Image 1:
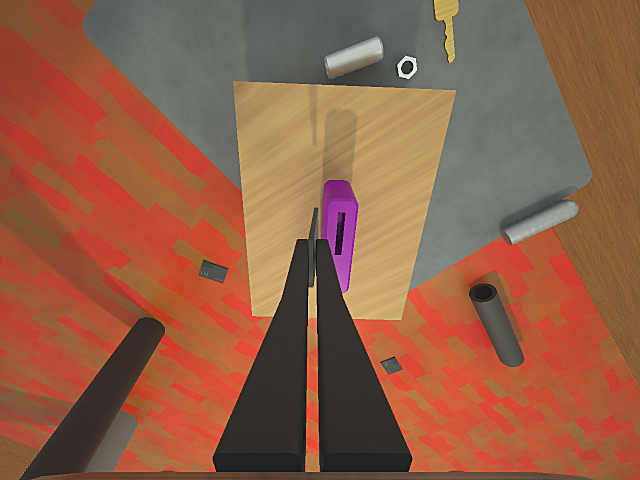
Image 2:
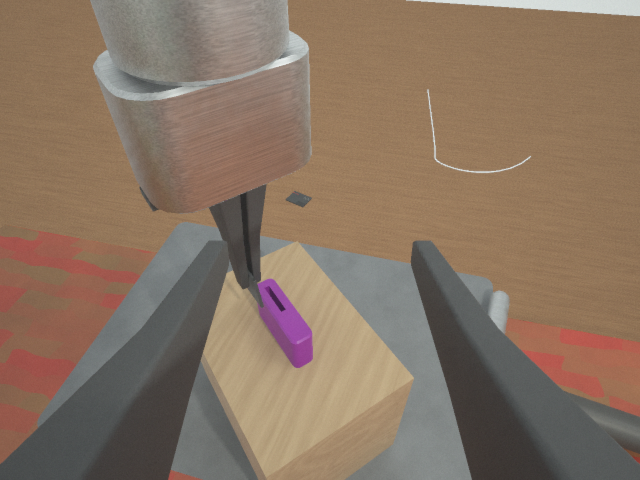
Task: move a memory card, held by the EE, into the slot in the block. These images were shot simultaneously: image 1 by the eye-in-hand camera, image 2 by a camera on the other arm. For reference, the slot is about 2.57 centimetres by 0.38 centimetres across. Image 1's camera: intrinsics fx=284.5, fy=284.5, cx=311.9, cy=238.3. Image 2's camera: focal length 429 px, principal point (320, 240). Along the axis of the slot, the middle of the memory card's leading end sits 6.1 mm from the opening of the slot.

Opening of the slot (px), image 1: (339, 234)
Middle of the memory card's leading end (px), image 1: (316, 229)
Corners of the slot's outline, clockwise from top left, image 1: (338, 212), (345, 212), (341, 255), (334, 254)
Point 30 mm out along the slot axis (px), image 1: (345, 264)
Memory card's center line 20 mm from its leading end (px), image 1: (313, 249)
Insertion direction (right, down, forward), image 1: [0.00, -0.46, 0.89]
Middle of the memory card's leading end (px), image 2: (254, 296)
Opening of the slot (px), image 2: (274, 298)
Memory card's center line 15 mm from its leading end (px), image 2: (250, 284)
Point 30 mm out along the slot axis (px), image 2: (271, 271)
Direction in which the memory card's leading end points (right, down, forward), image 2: [0.06, 0.65, 0.76]
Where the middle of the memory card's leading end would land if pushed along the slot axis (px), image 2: (255, 301)
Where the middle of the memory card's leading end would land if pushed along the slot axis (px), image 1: (316, 224)
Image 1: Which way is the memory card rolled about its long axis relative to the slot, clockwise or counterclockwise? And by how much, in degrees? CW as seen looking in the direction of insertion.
2° counterclockwise
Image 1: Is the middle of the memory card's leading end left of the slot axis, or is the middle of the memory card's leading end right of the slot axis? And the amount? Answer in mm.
11.9 mm left
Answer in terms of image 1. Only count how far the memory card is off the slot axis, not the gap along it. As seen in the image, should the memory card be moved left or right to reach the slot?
Right
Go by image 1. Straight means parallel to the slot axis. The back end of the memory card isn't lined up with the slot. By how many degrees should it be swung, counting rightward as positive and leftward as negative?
+5°
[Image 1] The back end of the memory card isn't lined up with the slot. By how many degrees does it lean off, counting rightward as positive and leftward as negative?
-5°
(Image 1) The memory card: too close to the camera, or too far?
Too close
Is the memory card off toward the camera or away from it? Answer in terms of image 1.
toward
